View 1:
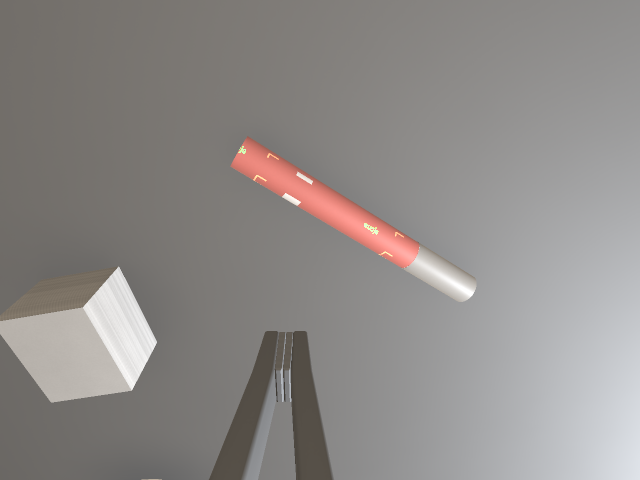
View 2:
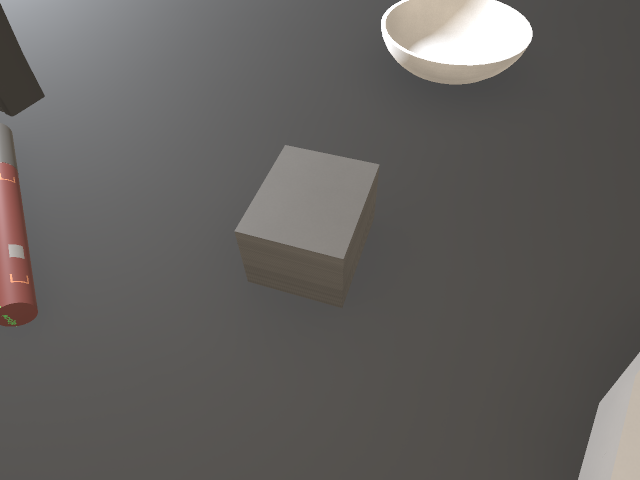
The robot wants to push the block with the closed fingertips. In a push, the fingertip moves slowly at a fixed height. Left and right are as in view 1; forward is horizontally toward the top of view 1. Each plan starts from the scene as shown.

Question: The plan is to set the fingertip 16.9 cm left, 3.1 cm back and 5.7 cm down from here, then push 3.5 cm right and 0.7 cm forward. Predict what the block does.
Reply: It slides, and turns clockwise by about 20° (seen from above).

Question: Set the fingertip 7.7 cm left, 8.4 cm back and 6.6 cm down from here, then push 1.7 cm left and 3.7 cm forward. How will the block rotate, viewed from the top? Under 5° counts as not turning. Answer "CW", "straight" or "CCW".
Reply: CCW

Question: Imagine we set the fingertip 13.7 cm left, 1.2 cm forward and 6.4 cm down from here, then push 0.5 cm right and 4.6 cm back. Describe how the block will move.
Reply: It slides, and turns counterclockwise by about 20° (seen from above).

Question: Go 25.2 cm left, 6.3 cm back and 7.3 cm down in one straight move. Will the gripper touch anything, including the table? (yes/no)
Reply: yes

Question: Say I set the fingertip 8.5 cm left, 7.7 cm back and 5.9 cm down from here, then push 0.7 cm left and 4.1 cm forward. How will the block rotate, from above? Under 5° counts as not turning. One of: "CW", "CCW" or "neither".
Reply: CCW
